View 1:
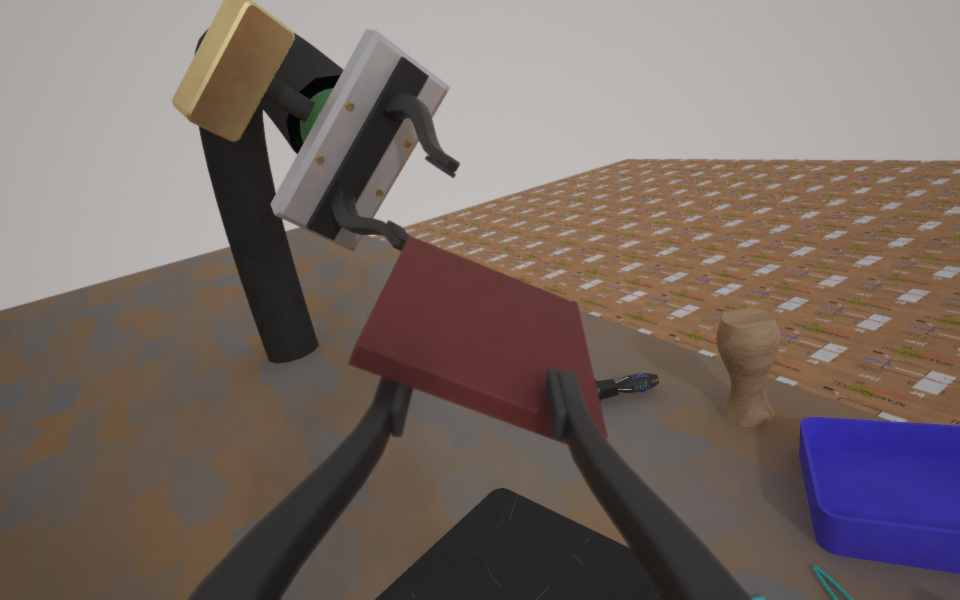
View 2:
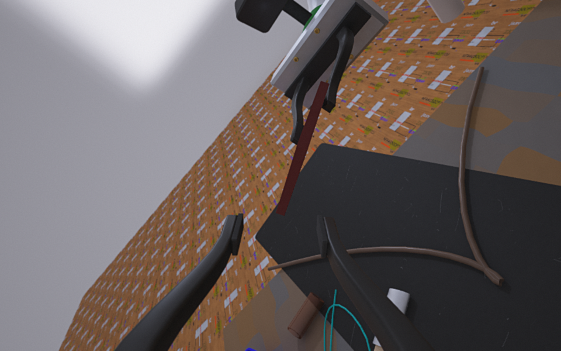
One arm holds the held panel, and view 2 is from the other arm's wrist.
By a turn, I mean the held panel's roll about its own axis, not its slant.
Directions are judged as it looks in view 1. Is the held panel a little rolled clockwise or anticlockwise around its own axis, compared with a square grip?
clockwise
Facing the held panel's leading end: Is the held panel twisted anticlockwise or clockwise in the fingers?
anticlockwise
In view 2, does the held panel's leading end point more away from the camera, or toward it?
toward
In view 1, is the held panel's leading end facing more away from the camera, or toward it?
away
